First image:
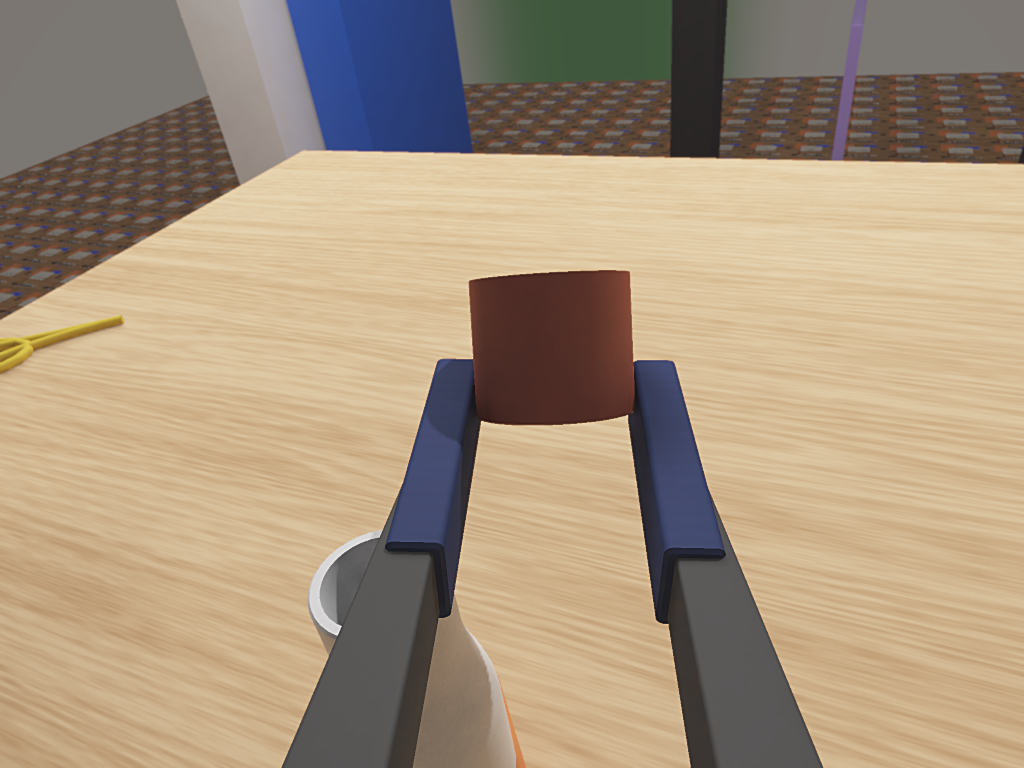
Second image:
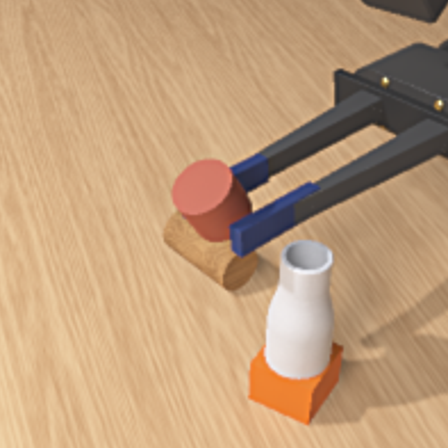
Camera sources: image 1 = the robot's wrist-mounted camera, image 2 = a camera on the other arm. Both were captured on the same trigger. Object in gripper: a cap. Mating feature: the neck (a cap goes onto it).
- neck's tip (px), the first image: [377, 580]
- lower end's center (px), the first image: [555, 413]
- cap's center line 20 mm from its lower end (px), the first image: [549, 289]
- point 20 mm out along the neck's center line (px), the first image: [344, 485]
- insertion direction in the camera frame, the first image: [0.11, 0.81, 0.58]
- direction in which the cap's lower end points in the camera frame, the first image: [0.05, 0.99, 0.10]
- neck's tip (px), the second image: [307, 255]
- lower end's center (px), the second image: [223, 215]
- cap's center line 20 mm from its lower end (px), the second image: [203, 188]
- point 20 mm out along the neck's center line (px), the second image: [311, 216]
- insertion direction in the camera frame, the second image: [-0.03, 0.79, 0.62]
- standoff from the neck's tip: 14 mm
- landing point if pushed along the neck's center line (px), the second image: [223, 241]
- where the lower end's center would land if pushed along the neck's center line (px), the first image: [561, 475]
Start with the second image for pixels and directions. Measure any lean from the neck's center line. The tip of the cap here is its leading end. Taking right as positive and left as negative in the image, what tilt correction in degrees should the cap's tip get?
-22°
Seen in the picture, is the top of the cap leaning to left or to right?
left
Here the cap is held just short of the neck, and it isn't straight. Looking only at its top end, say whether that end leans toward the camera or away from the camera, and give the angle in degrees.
Toward the camera, 21°
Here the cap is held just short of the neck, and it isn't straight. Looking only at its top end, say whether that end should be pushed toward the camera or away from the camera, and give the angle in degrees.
Away from the camera, 21°
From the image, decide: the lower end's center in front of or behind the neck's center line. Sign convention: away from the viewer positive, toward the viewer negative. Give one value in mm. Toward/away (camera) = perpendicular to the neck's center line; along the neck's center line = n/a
6
